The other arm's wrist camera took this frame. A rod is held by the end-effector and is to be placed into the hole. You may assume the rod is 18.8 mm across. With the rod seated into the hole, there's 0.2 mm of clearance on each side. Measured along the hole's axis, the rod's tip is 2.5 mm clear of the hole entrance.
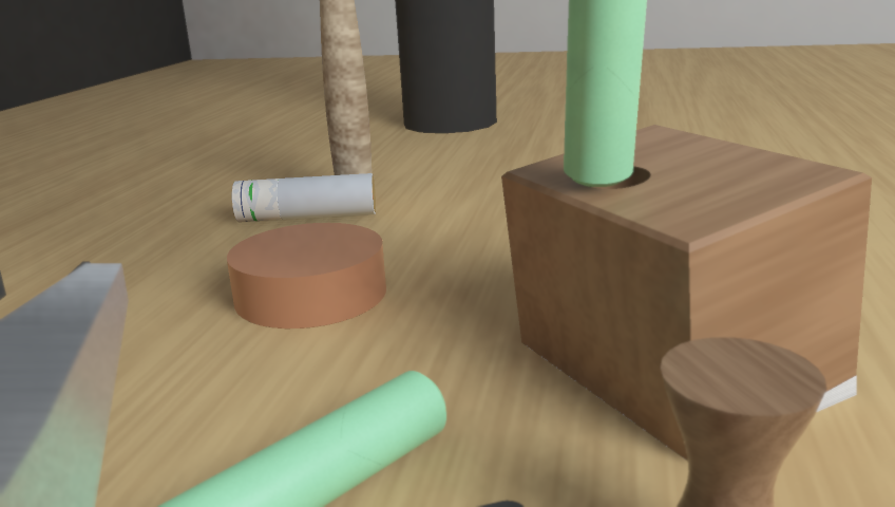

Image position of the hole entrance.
(615, 176)
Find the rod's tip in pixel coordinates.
(597, 175)
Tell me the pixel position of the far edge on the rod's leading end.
(597, 163)
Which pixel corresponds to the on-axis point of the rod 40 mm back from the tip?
(605, 30)
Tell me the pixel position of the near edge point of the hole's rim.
(617, 188)
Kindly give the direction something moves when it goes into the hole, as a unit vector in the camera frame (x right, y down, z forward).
[0.14, 0.90, 0.40]
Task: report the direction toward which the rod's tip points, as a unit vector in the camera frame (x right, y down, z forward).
[0.05, 0.85, 0.53]
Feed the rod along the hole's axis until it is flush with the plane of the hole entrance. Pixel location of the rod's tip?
(598, 183)
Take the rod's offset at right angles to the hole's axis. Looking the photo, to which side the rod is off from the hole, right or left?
Left
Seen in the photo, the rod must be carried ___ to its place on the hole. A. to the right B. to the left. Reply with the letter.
A
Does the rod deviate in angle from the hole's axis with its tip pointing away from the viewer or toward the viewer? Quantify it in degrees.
away, 7 deg
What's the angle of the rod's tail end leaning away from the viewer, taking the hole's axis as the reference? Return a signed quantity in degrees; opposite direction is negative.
-7
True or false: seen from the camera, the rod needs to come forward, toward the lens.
False
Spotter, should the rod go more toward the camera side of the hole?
No
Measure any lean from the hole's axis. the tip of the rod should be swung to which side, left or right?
right
